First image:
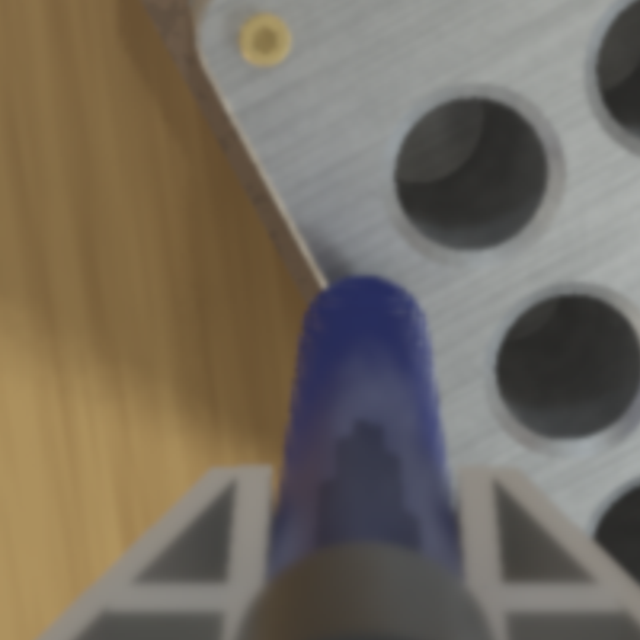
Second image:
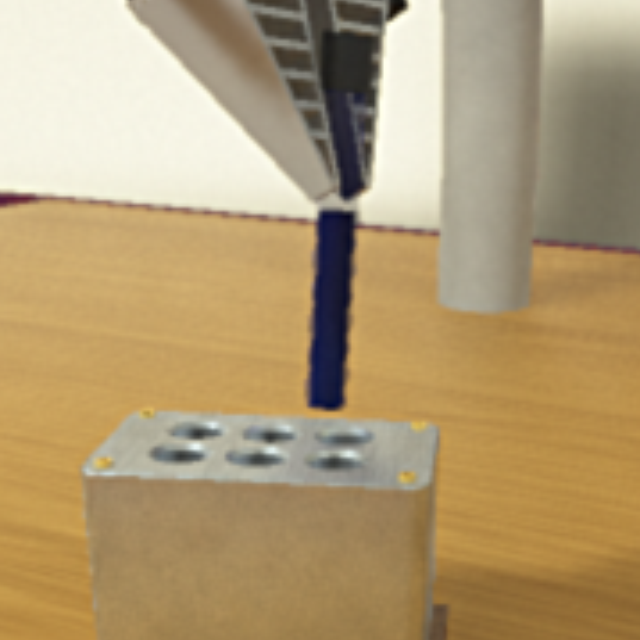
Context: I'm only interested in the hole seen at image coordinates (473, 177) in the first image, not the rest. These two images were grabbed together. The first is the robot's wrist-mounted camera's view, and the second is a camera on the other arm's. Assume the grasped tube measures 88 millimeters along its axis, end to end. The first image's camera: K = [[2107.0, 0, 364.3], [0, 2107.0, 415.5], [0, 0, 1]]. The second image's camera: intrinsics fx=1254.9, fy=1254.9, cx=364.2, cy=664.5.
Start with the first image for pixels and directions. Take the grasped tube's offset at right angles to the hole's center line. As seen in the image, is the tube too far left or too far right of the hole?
Too far left
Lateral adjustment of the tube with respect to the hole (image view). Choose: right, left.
Right
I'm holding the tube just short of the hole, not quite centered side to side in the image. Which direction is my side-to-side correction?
Rightward.
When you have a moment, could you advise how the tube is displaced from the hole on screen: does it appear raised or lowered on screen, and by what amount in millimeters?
Lowered, 12.6 mm
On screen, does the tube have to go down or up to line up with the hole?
Up
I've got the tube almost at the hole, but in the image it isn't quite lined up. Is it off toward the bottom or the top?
bottom
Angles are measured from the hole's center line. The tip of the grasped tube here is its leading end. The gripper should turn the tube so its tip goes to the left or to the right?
So the tip goes to the left.
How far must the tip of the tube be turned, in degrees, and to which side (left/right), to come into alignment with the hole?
5 degrees, left
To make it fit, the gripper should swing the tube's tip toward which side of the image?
Left
